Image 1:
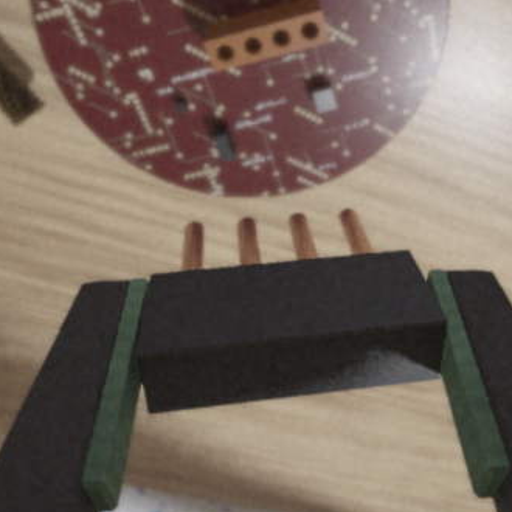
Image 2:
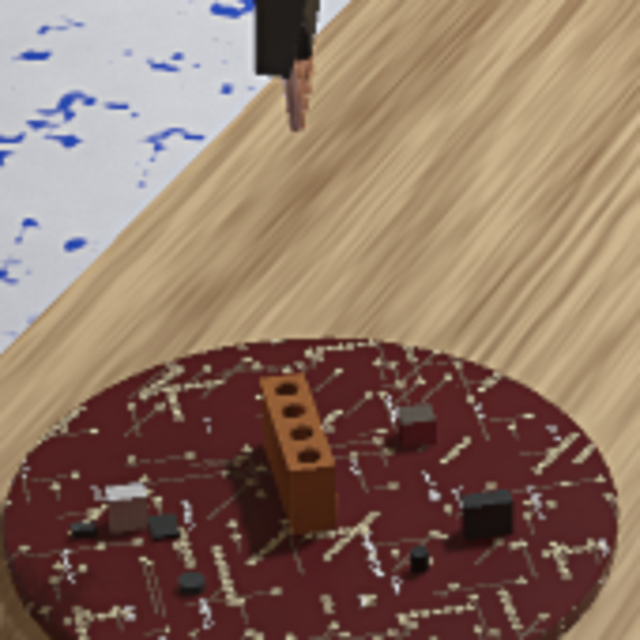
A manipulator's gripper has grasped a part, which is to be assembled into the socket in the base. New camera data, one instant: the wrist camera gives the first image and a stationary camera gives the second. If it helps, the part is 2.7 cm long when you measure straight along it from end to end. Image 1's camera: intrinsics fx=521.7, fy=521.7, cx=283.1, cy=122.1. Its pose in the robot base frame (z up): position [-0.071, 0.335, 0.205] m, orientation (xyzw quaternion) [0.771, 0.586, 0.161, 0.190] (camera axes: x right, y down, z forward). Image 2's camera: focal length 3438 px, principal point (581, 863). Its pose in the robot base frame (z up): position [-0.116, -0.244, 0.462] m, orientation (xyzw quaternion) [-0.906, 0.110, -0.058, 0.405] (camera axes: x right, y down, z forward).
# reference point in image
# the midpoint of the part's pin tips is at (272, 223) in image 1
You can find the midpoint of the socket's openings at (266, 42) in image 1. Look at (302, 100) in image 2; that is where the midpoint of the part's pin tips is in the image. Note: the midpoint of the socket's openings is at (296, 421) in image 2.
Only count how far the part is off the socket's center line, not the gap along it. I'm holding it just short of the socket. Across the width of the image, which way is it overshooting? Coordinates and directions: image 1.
To the right.
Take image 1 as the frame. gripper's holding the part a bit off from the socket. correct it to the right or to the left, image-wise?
to the left
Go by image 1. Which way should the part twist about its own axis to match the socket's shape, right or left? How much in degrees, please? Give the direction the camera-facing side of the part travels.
14 deg left
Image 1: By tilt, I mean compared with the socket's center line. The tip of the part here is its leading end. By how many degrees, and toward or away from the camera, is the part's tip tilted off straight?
5 degrees, away from the camera.
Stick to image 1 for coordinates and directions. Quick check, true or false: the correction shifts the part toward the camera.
True
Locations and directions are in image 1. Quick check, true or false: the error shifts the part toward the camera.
False
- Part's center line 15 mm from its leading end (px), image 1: (283, 289)
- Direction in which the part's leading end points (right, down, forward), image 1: [-0.12, -0.40, 0.91]
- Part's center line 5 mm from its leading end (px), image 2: (298, 75)
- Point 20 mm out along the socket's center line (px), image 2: (292, 336)
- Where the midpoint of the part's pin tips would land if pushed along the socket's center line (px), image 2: (315, 418)
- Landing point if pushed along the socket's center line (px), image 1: (270, 55)
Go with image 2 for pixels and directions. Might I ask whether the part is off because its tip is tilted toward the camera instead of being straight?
Yes
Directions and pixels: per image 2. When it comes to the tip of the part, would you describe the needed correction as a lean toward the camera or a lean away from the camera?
Away
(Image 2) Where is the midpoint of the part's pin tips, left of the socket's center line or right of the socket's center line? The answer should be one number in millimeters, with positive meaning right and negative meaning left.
3.8
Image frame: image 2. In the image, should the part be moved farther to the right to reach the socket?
No
